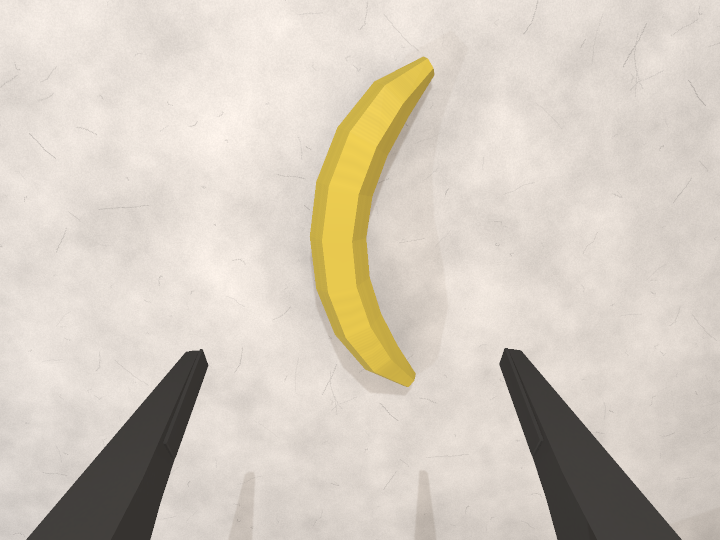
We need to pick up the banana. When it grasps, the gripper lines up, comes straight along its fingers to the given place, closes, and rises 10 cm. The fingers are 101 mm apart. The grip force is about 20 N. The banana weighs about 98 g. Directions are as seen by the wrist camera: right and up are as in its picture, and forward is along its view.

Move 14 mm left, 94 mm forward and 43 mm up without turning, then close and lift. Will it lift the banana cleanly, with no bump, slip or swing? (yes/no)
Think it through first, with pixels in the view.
Open fingertips: (245, 246) and (420, 246)
Their height above the table: 10 mm
Way in: clear.
The fingers overlap it by 22 mm from their tips.
Width at the pads: 31 mm
Once gripped, the pads press on it about 5° from head-on.
Weight: about 98 g
Center of mass: (358, 237)
The pads can hold that.
Answer: yes
